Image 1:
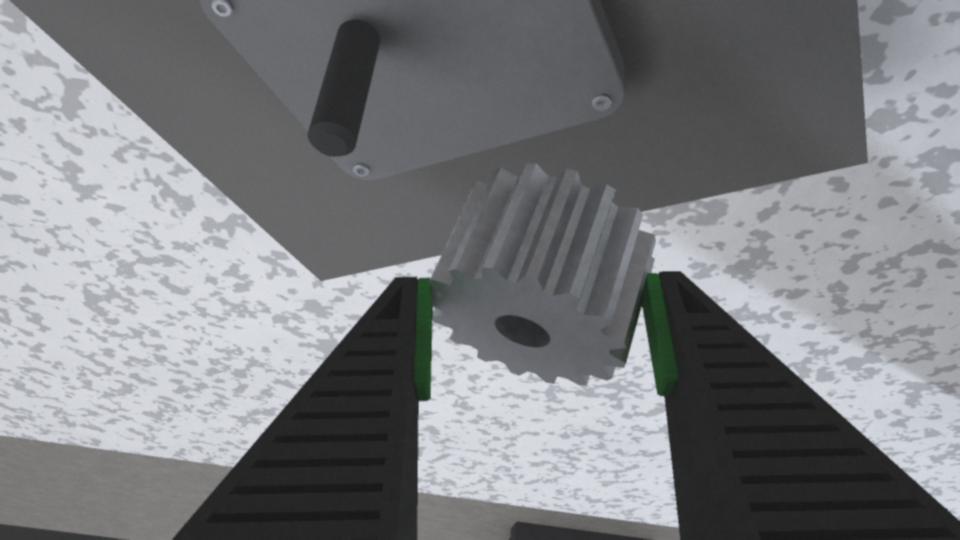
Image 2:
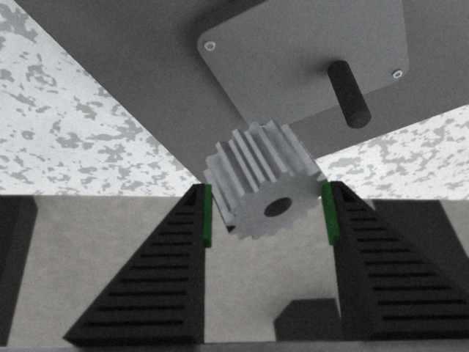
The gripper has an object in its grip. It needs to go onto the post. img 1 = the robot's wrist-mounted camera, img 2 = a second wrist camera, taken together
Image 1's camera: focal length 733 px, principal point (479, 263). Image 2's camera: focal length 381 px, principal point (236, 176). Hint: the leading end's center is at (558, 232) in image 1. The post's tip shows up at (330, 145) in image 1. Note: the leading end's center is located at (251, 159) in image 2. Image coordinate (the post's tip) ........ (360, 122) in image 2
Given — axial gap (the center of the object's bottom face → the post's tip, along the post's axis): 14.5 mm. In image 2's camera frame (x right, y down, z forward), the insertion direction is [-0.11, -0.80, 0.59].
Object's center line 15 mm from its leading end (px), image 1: (532, 303)
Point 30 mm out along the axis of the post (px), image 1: (294, 282)
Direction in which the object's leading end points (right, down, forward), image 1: [0.34, -0.79, 0.51]
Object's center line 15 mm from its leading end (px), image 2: (270, 193)
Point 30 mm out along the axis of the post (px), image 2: (388, 190)
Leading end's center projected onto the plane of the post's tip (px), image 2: (245, 127)
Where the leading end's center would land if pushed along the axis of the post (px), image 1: (560, 168)
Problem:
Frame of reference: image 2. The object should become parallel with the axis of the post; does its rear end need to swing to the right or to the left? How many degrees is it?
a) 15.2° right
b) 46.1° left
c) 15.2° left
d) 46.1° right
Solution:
c
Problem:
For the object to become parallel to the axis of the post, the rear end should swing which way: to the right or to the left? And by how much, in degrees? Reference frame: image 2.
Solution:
15.2° left
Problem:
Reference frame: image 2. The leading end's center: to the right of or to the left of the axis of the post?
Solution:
Left
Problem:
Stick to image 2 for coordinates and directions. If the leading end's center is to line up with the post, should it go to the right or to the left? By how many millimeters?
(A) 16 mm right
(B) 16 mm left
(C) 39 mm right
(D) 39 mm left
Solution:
C
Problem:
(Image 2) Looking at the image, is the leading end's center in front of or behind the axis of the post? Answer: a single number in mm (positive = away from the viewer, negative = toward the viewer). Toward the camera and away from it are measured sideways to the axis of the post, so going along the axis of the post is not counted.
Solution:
-16
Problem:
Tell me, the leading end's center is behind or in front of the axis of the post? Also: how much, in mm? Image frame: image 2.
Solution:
16 mm in front
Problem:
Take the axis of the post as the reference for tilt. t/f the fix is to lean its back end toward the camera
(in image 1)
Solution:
true
